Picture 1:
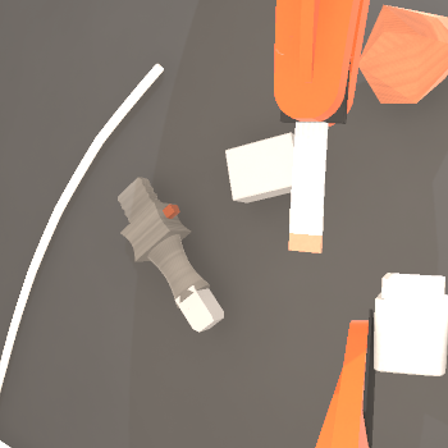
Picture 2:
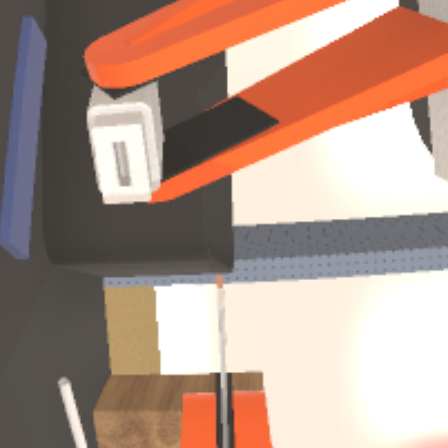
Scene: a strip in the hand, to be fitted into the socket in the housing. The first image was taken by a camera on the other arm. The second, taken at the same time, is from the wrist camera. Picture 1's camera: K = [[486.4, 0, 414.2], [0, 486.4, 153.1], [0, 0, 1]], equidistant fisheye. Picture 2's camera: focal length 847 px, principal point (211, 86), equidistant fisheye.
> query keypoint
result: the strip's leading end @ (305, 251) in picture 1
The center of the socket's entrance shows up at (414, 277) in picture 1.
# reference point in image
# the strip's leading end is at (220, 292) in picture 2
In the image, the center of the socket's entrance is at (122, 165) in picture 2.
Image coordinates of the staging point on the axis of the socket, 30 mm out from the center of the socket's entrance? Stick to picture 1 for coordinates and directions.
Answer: (419, 157)

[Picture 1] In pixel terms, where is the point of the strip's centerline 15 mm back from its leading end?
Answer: (308, 185)

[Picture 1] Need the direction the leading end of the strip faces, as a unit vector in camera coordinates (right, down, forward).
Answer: [-0.05, 1.00, -0.08]

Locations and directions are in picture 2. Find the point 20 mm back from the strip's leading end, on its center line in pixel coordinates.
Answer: (223, 367)

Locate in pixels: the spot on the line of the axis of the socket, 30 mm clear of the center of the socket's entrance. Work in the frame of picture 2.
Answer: (107, 268)

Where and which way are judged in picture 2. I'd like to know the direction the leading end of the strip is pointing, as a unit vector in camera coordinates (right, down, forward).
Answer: [-0.01, -0.40, 0.92]

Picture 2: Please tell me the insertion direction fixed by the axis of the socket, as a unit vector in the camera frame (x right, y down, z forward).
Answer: [-0.02, -0.40, 0.92]

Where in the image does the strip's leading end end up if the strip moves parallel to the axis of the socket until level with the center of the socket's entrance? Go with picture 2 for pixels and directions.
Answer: (219, 269)

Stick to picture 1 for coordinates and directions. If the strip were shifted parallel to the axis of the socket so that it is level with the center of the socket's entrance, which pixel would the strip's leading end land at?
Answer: (304, 280)

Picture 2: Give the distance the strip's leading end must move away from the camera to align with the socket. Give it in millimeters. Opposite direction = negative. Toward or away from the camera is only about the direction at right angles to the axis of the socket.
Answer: -21.5

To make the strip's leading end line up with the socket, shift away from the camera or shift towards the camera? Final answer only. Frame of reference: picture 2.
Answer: Towards

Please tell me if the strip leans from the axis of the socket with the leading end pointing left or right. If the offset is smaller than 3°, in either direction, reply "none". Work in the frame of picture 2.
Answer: none

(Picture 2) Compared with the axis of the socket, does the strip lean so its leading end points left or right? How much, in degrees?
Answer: 1° right

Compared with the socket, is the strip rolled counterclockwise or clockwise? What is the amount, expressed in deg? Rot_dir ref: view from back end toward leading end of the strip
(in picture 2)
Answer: 1° clockwise

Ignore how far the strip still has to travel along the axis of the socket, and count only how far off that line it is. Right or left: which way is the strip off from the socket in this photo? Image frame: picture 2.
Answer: It's off to the right.

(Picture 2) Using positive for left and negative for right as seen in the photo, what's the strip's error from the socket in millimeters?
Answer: -17.8 mm
